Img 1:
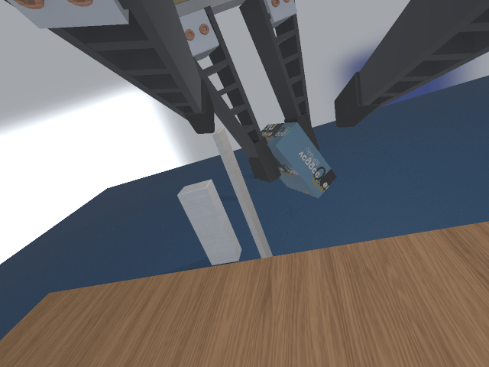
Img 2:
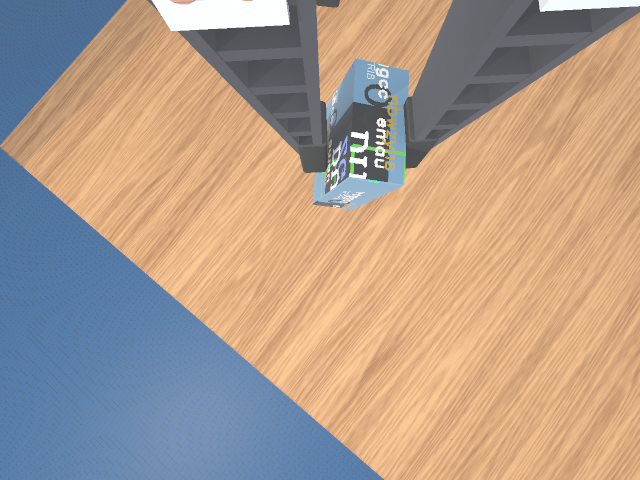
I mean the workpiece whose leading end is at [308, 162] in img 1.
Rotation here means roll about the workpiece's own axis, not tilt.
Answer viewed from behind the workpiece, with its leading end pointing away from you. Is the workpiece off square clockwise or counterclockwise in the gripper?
Clockwise
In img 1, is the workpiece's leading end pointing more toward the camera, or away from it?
Toward
